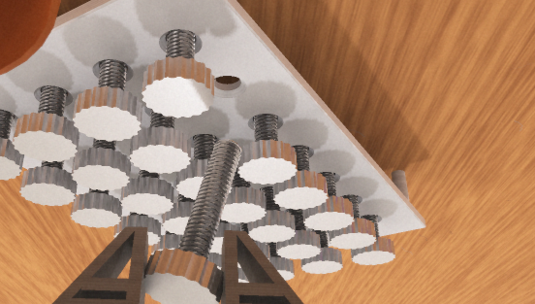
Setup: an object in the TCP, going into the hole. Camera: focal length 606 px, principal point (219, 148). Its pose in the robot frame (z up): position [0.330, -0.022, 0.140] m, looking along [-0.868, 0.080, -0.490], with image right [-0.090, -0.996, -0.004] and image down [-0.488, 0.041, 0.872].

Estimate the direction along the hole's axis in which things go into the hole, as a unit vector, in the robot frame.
[0.00, 0.00, -1.00]
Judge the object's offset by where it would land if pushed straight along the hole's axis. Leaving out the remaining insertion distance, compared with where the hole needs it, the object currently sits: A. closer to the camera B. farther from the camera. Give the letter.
A
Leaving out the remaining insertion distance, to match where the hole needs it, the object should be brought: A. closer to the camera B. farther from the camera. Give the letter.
B
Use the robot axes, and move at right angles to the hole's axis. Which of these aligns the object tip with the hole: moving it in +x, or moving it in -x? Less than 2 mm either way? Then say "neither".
-x
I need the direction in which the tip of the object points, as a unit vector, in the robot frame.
[-0.19, -0.24, -0.95]
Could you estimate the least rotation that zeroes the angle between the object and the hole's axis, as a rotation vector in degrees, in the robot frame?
[14, -11, 0]
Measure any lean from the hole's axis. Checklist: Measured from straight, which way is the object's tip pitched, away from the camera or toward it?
The tip is pitched 10° away from the camera.
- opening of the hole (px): (227, 87)
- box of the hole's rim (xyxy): [213, 79, 241, 95]
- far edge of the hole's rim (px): (227, 95)
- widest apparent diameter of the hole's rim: 28 px
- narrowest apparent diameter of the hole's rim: 16 px
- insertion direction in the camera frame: [0.00, -0.87, 0.49]
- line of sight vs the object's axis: 52°
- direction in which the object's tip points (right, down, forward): [0.26, -0.75, 0.61]
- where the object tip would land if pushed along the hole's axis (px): (228, 75)
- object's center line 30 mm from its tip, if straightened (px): (229, 288)
